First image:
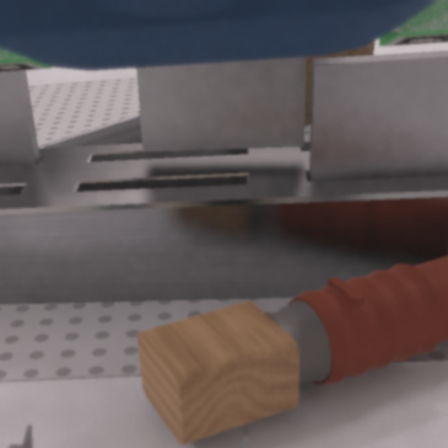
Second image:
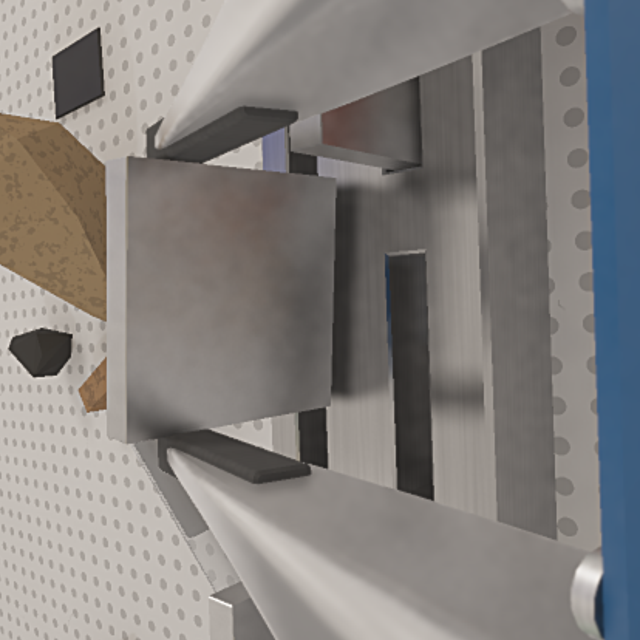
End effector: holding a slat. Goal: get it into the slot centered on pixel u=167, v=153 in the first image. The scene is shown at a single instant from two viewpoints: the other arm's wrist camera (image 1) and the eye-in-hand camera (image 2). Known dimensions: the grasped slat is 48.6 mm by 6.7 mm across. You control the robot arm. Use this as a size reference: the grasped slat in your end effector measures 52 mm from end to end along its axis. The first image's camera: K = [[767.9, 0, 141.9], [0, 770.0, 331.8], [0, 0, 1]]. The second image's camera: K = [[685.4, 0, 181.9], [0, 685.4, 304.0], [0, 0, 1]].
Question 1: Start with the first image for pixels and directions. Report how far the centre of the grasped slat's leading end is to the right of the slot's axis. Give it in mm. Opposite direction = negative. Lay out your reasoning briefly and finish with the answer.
Leading end at [223, 147], slot at [167, 153]
Gap along the axis ≈ 3.6 mm
Pushed straight in, it lands at [223, 158]
Its miss has a component of 55.5 px to the right
Scale that way ≈ 3.21 px/mm
Offset = 55.5 / 3.21 = 17.3 mm
Answer: 17.3
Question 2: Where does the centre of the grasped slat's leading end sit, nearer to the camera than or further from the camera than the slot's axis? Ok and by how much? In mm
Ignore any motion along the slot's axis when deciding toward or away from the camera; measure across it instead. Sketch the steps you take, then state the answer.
The first image: leading end at [223, 147], slot at [167, 153]
The second image: leading end at [322, 292], slot at [308, 371]
Let g be the gap along the axis, d the offset away from the first image's camera, and s the offset to the right in the first image
s ≈ 17.3 mm
In the first image it looks 0.5 mm out along the axis: 0.95 g + 0.32 d - 0.01 s = 0.5
In the second image it looks -5.8 mm out along the axis: 0.61 g + 0.78 d - 0.09 s = -5.8
Solving: g = 3.4 mm, d = -8.1 mm
Answer: 8.1 mm nearer
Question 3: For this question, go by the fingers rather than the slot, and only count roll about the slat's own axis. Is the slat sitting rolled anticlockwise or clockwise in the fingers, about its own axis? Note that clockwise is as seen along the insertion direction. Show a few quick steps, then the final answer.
Across its leading end, its midline runs from [145, 149] to [304, 144]
Square in the fingers, that would run from [144, 151] to [304, 142]
So it's rolled about 5° clockwise
Answer: Clockwise
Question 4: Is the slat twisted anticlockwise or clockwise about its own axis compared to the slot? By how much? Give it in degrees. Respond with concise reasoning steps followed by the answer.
Across its leading end, its midline runs from [145, 149] to [304, 144]
Matched to the slot, that would run from [144, 151] to [304, 142]
So it's rolled about 5° clockwise
Answer: 5° clockwise
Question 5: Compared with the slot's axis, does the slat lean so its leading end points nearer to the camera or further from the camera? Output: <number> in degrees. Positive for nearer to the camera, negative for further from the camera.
6
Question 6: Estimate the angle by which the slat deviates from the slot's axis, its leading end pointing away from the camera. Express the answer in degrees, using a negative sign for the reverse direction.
-6
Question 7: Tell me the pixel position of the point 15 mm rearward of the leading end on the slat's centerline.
[221, 96]
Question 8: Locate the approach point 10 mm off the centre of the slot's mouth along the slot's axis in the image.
[165, 122]
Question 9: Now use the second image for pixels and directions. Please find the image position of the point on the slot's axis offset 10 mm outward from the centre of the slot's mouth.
[280, 375]
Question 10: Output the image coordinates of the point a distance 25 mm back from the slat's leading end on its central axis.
[234, 296]
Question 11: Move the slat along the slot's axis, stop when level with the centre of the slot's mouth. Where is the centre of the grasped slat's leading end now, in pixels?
[331, 292]
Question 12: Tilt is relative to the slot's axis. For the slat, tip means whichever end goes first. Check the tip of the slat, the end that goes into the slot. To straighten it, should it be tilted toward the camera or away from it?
Away from it
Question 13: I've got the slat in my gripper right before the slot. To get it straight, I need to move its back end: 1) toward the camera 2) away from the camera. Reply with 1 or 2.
1
